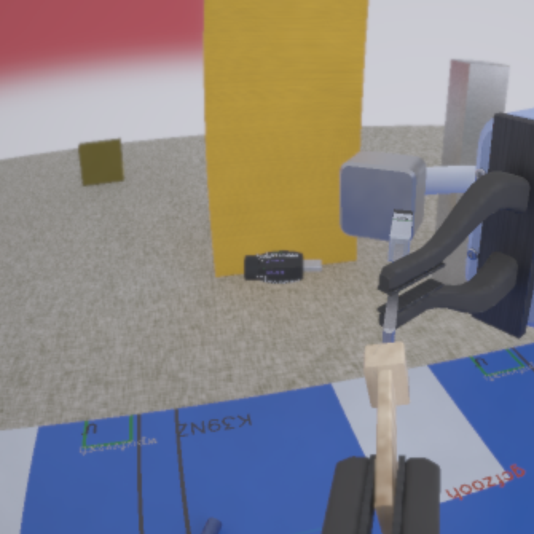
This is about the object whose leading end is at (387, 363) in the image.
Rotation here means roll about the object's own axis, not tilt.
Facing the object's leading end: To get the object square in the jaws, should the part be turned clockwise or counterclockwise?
counterclockwise
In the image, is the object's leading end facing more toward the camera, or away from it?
away
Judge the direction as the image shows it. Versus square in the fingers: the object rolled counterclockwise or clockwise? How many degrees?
5 degrees counterclockwise
